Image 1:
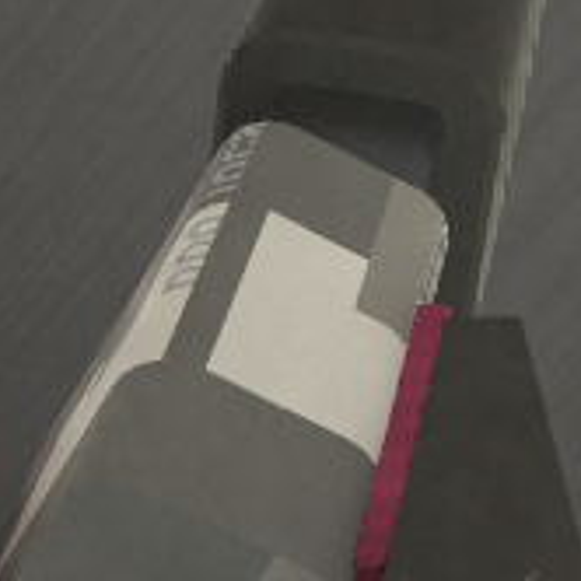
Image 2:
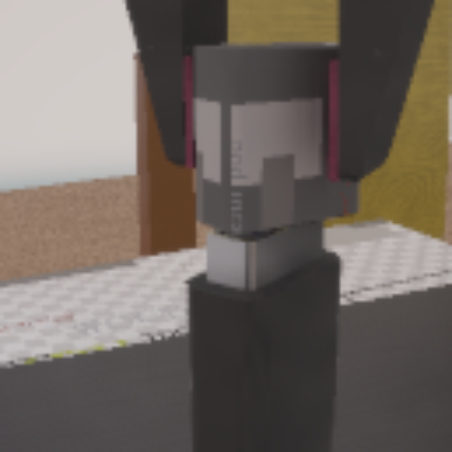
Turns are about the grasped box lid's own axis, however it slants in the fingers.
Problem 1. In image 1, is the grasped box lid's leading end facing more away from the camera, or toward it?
Away
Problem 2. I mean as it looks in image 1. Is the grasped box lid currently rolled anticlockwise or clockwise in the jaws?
Clockwise
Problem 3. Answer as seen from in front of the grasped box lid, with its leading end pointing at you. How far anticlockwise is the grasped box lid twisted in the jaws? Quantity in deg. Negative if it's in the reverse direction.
+31
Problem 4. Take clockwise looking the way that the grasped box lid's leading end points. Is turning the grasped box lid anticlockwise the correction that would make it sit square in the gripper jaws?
Yes
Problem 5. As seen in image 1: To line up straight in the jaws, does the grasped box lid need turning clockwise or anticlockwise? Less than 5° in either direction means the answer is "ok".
Anticlockwise
